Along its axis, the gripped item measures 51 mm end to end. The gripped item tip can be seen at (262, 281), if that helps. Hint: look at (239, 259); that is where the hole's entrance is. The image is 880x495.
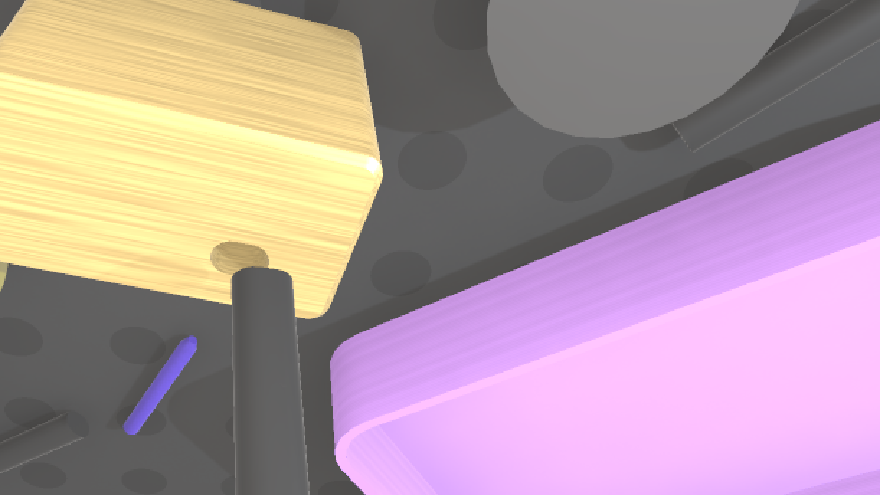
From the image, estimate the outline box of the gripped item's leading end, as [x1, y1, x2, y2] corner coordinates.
[231, 266, 292, 294]

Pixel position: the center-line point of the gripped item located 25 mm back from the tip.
(270, 460)

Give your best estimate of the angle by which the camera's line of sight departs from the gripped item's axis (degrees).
54 deg

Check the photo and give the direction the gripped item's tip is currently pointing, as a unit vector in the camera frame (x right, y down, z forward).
[-0.06, -0.82, 0.57]

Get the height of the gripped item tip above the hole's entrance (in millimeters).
7 mm

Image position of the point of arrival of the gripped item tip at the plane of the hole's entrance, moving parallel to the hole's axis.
(263, 246)

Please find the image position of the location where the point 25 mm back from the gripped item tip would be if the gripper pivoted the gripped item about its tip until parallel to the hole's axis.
(256, 435)

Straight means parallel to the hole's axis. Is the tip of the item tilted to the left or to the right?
The tip is tilted to the left.

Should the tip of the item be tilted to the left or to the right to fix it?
The tip should be tilted to the right.

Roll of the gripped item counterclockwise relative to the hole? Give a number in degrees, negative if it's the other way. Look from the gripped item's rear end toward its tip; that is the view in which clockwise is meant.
-2

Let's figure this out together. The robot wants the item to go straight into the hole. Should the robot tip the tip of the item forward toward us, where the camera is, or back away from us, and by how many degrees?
Back away from us, 13 degrees.

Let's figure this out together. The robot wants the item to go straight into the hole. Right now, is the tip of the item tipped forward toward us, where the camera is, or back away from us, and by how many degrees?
Forward toward us, 13 degrees.

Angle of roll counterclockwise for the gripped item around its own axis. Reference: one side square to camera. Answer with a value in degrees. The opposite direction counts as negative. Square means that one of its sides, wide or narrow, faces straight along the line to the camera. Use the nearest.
-17

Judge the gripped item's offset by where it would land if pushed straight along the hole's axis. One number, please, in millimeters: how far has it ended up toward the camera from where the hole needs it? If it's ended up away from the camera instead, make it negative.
+3 mm

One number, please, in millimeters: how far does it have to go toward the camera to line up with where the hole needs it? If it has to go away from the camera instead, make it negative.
-3 mm
